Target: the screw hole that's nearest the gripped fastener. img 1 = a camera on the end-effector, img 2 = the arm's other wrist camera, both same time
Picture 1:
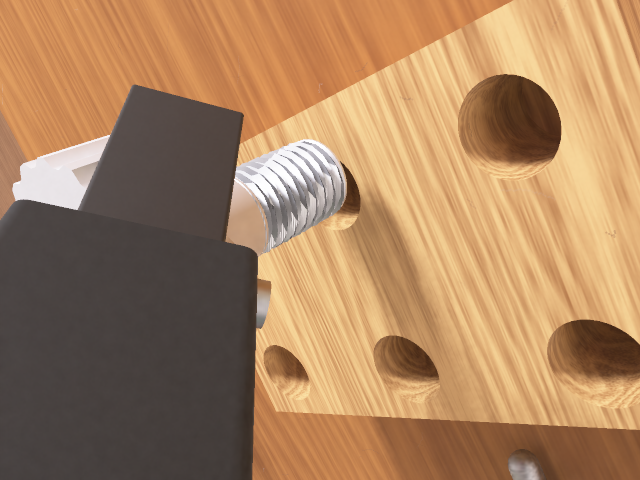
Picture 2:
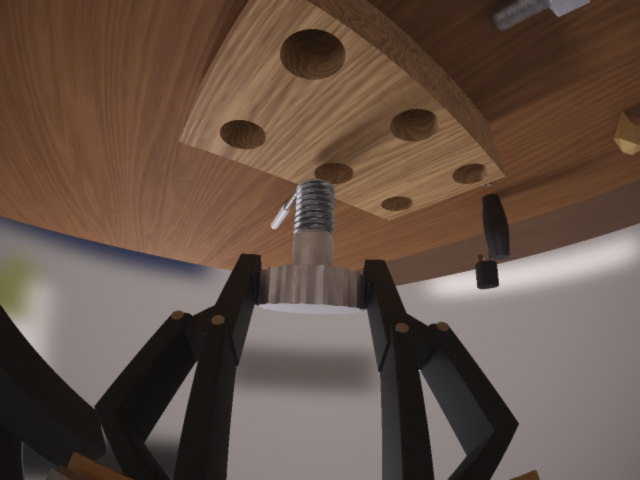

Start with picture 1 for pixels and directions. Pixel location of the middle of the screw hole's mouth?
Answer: [327, 192]
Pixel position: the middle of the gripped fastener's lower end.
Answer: [316, 177]
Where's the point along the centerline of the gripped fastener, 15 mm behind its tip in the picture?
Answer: [274, 198]
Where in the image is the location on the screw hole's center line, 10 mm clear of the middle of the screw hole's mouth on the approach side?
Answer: [302, 205]
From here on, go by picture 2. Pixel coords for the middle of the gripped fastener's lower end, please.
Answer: [316, 187]
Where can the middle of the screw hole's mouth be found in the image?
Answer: [334, 174]
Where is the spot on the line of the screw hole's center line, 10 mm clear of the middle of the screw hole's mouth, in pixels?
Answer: [333, 190]
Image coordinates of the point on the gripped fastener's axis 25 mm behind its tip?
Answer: [314, 233]
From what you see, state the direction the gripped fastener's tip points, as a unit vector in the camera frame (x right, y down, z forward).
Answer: [0.04, -0.94, 0.33]
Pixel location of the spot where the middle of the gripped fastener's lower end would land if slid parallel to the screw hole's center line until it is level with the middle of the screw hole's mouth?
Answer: [316, 173]
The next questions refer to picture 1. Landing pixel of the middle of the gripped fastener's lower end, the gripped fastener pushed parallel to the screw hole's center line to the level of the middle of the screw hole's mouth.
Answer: [339, 166]
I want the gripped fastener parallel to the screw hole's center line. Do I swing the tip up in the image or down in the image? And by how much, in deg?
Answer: 0°
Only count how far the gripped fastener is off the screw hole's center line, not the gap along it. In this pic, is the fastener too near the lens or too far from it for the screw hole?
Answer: Too near
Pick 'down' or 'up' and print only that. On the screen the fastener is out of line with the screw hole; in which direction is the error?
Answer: up
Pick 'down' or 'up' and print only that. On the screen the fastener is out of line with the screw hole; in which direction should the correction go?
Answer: down
